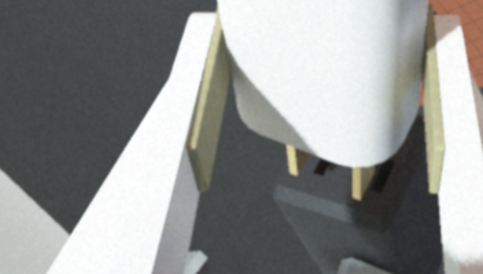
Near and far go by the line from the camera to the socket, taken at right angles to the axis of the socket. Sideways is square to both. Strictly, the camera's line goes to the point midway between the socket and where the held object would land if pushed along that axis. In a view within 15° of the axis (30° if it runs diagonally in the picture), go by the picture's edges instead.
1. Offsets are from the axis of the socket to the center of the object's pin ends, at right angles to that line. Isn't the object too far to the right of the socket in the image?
No
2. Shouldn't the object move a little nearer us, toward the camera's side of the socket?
No
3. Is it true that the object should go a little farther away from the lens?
Yes
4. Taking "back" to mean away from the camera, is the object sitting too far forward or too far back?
too far forward
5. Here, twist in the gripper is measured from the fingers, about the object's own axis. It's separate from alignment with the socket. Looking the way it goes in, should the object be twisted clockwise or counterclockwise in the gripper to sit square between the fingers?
It should be twisted counterclockwise in the gripper.
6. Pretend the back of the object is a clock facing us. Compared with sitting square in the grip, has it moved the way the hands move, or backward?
It has moved the way the hands move, 23°.
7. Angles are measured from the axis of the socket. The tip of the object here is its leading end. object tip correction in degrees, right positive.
13
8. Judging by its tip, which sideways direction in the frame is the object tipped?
Left
